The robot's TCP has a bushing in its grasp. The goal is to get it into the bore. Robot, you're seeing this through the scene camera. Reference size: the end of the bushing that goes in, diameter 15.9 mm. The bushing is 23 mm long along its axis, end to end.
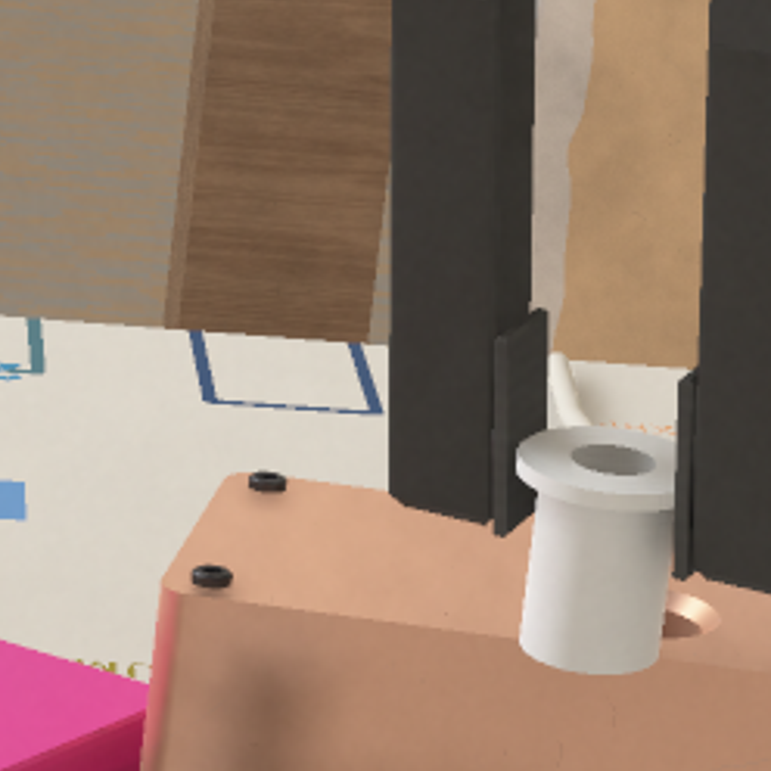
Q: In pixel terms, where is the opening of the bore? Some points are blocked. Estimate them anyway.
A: x=635, y=610
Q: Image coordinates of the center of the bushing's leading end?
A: x=589, y=646
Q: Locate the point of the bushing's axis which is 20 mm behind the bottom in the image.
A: x=610, y=482
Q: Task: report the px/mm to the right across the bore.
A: 8.5
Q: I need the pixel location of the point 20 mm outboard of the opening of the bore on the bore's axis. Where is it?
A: x=657, y=447
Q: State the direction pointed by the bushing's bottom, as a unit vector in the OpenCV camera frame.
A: [-0.15, 0.95, 0.26]
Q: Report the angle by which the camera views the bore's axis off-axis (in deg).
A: 72.1°
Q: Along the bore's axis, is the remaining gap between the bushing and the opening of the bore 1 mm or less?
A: yes
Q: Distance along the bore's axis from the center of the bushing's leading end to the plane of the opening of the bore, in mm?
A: 0.7 mm
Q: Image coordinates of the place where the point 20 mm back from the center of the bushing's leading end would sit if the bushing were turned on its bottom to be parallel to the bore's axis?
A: x=611, y=478
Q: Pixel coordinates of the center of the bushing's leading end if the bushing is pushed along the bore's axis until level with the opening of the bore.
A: x=588, y=652
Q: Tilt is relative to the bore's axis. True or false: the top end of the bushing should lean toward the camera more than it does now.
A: False
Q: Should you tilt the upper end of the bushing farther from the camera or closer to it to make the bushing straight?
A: farther
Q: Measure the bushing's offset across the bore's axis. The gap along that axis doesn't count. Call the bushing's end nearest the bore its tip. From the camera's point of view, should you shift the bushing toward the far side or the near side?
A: The far side
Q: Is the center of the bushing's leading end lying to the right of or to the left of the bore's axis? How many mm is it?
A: left, 4.7 mm
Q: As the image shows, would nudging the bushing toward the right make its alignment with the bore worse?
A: No
